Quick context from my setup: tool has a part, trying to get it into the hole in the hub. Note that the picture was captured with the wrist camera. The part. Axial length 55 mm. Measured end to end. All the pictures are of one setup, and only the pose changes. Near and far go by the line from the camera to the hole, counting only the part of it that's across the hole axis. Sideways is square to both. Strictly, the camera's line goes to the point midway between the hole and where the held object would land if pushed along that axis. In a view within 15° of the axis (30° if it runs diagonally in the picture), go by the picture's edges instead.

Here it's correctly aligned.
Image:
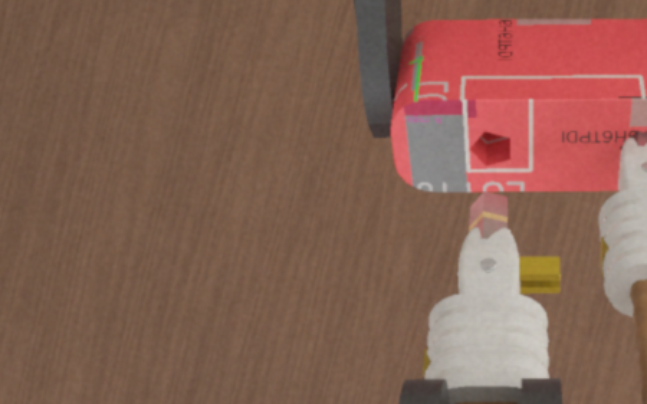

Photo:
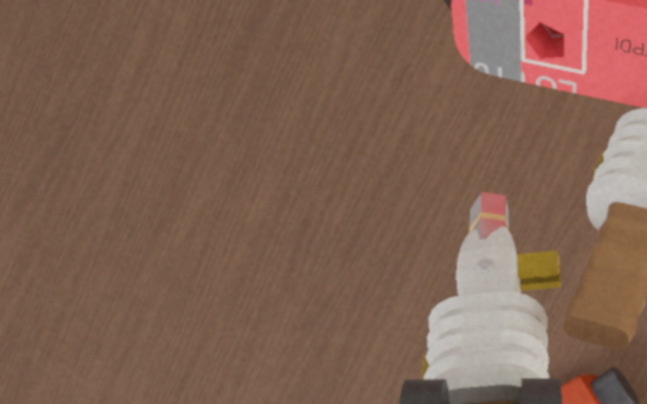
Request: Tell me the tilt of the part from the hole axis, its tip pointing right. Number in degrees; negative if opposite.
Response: -16
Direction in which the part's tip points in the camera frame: [-0.02, -0.74, 0.67]

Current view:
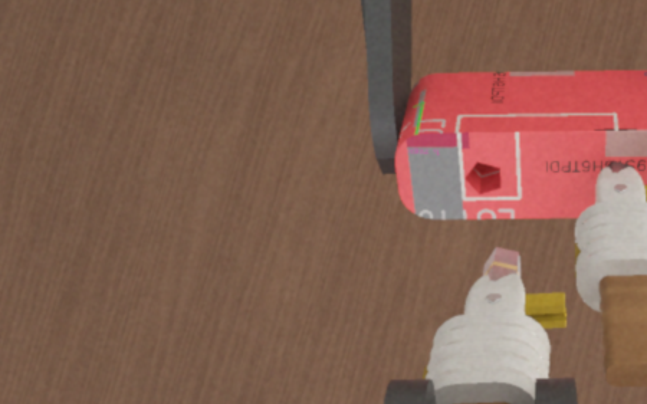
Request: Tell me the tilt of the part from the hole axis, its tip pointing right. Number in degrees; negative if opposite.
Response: 2
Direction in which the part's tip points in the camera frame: [0.04, -0.55, 0.84]

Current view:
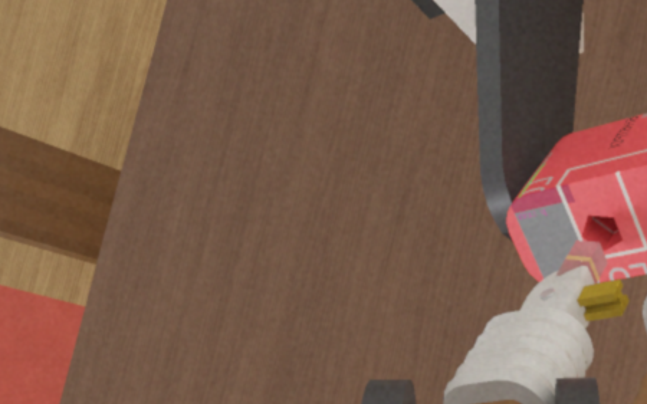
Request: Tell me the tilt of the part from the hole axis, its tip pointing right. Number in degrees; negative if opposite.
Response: 0
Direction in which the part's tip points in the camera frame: [0.33, -0.57, 0.75]
